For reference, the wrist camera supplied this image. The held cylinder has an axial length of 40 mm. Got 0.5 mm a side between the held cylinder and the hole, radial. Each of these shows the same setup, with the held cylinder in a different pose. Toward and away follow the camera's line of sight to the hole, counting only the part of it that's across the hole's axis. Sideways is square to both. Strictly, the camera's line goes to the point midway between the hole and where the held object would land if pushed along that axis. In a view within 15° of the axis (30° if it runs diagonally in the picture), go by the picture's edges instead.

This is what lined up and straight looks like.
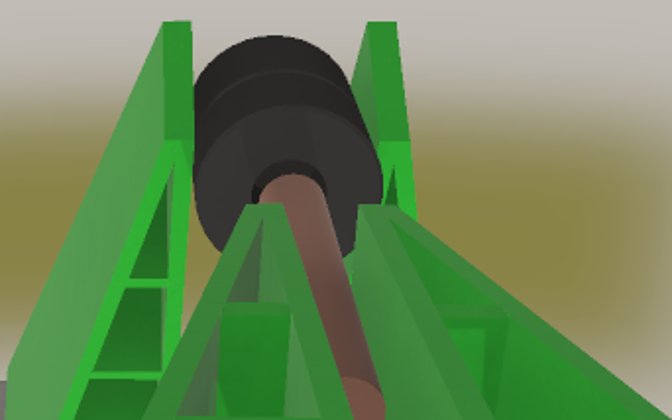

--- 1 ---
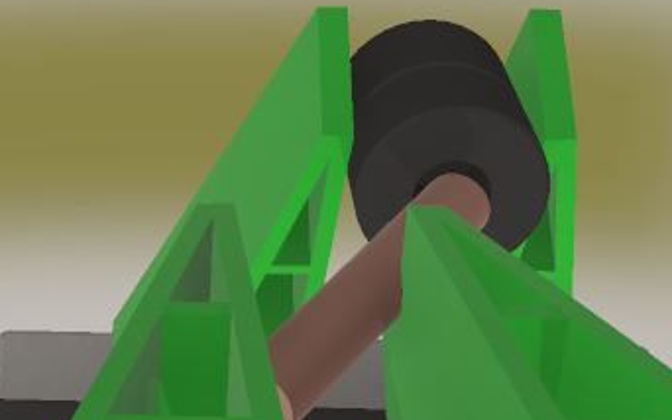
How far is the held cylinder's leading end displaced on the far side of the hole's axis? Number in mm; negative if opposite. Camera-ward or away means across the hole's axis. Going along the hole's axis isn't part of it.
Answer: -0.5
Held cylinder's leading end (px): (457, 204)

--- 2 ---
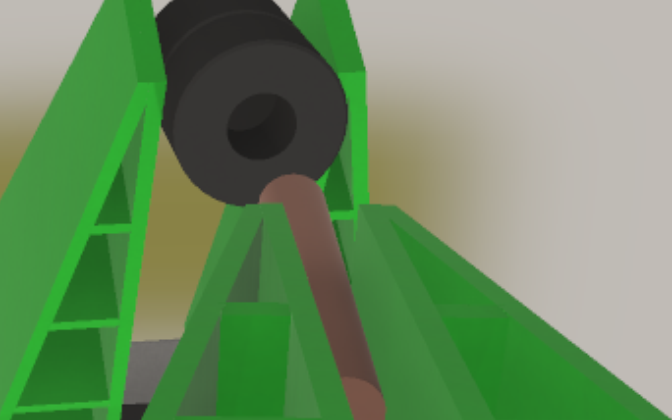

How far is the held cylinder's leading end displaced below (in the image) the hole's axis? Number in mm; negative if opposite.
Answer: 3.3

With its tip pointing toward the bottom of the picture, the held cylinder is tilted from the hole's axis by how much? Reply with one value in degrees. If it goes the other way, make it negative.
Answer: 0
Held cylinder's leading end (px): (291, 204)

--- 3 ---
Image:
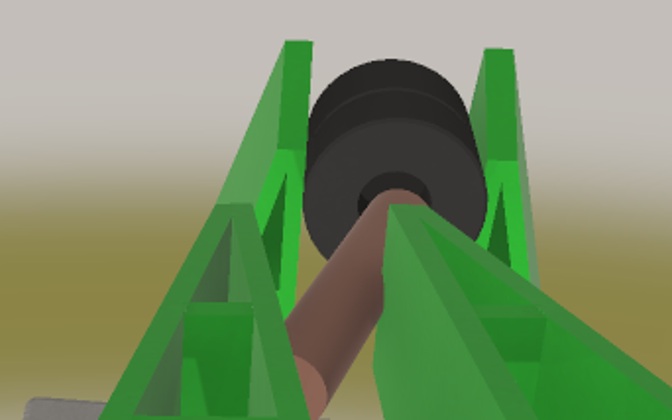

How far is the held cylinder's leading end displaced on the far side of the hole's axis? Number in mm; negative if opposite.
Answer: -2.0

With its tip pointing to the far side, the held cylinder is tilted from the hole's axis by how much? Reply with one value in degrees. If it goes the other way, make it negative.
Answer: 3
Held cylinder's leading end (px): (399, 220)

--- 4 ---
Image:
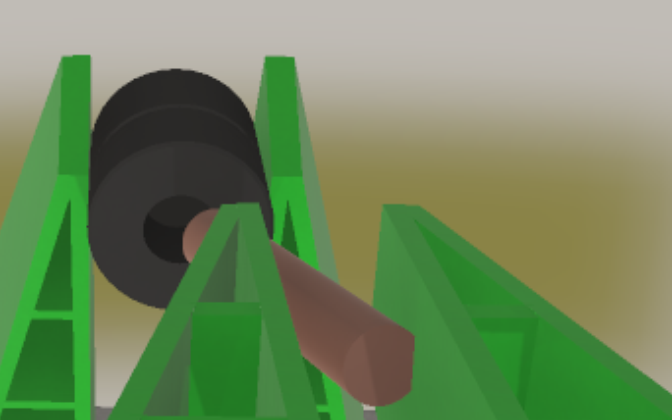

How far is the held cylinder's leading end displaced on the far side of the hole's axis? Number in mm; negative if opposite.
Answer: 0.7

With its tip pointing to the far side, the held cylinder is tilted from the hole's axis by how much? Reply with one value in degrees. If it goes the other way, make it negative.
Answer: 9
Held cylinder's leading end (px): (213, 240)

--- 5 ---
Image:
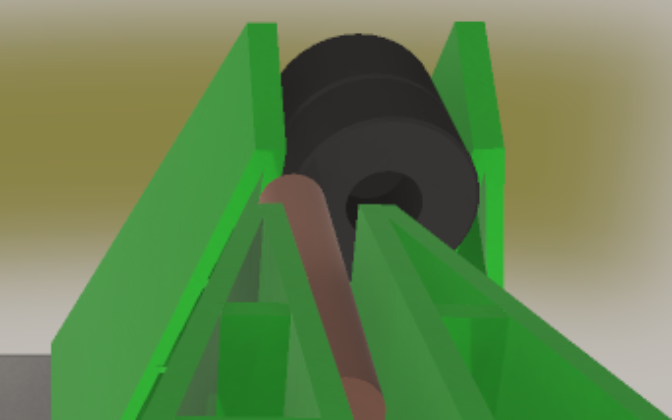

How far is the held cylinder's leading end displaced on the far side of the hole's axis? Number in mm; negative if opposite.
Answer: -3.5

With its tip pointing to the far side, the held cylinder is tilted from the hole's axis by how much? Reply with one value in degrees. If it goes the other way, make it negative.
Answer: 4
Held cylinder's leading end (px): (291, 204)

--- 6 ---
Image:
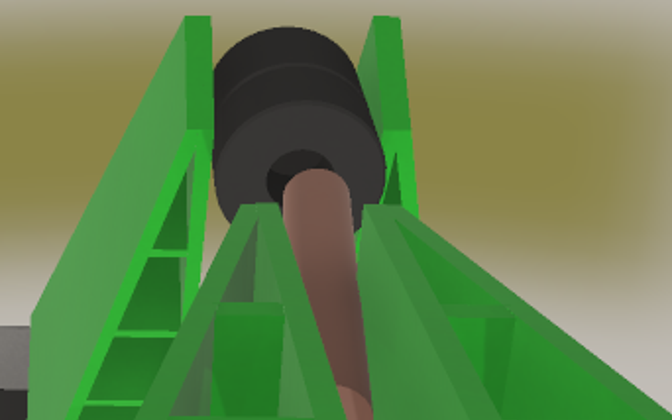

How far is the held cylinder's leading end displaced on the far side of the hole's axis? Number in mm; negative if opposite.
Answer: -6.6

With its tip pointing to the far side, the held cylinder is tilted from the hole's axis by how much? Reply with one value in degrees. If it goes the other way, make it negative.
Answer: 3
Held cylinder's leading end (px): (316, 198)

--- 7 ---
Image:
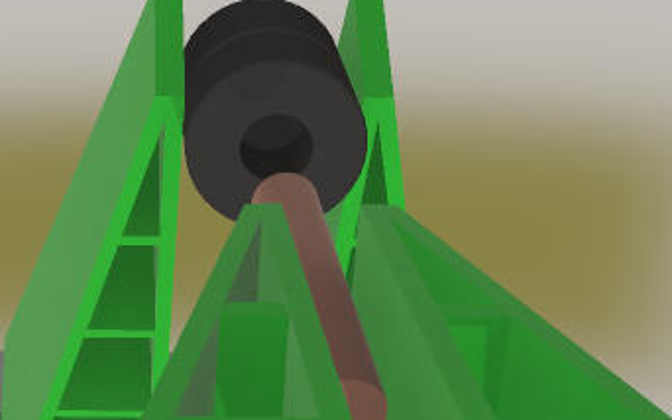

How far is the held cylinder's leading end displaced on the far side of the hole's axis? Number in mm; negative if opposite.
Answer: 2.2

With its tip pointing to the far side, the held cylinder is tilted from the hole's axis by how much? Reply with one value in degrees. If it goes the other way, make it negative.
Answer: -1
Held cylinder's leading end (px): (284, 202)
